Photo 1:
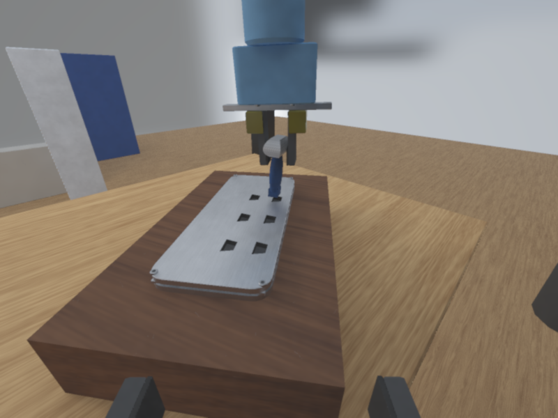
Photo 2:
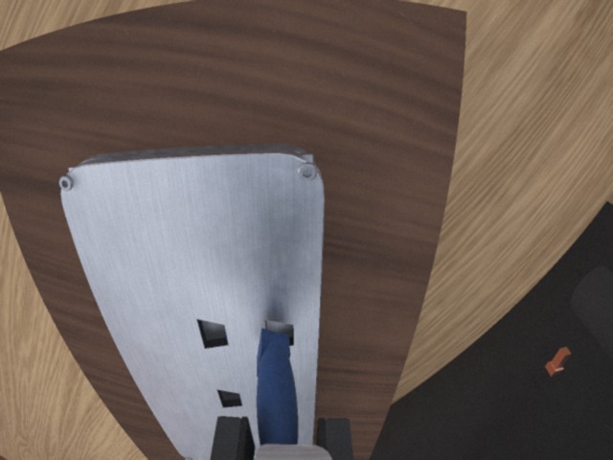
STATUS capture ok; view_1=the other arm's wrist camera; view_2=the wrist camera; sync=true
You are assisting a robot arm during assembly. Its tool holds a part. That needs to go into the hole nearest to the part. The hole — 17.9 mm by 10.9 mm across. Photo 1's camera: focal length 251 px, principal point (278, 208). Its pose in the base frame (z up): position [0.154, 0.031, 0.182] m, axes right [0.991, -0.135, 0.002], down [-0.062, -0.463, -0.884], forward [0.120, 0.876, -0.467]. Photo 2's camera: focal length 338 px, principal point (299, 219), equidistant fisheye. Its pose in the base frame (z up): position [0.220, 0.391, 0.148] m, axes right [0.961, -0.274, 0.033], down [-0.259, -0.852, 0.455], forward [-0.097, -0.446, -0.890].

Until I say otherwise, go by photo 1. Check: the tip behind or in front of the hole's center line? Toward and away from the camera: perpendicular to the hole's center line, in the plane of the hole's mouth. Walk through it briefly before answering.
Photo 1: tip at (274, 194), hole at (277, 198)
Photo 2: tip at (272, 343), hole at (280, 335)
Let g be the gap along the axis, d the offset away from photo 1's camera, and s the offset to the right in photo 1
s ≈ -2.8 mm
In photo 1 it looks 4.8 mm out along the axis: 0.9 g + 0.43 d = 4.8
In photo 2 it looks 3.3 mm out along the axis: 0.73 g - 0.67 d - 0.14 s = 3.3
Solving: g = 4.9 mm, d = 1.0 mm
So: behind
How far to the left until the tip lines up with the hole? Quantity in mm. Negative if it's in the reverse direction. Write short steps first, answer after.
Tip at (274, 194), hole at (277, 198)
Gap along the axis ≈ 4.9 mm
Pushed straight in, it lands at (274, 198)
Its miss has a component of 2.3 px to the left
Scale that way ≈ 0.84 px/mm
Offset = 2.3 / 0.84 = 2.7 mm
So: -2.7
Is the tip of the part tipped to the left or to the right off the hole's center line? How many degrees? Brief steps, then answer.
Tip at (274, 194)
50 mm back along its center line: (277, 153)
If it were straight, that would be at (274, 152)
The difference has a component of 3.0 px to the right
At about 0.92 px/mm, that's 3.0 / 0.92 = 3.3 mm
Its back end leans asin(3.3 / 50) = 4° that way, so its tip points to the left
So: left, 4 degrees
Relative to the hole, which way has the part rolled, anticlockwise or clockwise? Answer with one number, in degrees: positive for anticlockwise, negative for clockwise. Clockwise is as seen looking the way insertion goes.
-11
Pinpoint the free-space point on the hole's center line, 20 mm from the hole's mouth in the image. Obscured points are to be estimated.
(277, 183)
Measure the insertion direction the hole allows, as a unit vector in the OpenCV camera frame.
[0.00, 0.88, 0.47]
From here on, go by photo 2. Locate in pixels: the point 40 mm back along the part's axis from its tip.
(278, 436)
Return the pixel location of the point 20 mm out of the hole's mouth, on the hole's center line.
(279, 375)
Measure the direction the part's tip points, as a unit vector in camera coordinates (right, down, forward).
[-0.10, -0.46, 0.88]
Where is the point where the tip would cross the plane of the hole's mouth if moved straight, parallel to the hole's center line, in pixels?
(272, 334)
